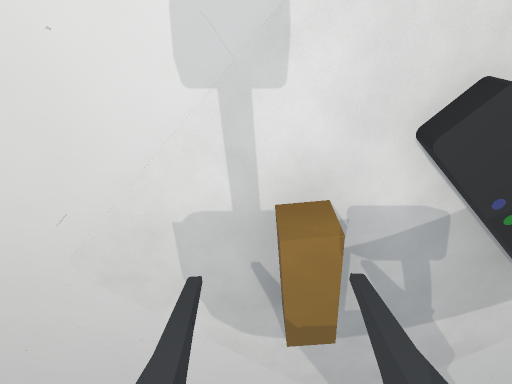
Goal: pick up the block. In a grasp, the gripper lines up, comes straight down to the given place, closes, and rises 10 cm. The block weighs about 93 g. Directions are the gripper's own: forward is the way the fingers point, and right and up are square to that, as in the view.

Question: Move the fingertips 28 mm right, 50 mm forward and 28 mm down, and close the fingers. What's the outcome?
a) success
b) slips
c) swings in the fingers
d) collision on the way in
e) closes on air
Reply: a

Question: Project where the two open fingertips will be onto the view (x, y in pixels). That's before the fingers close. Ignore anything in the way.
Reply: (260, 247) and (362, 245)

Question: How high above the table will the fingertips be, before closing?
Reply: 5 mm
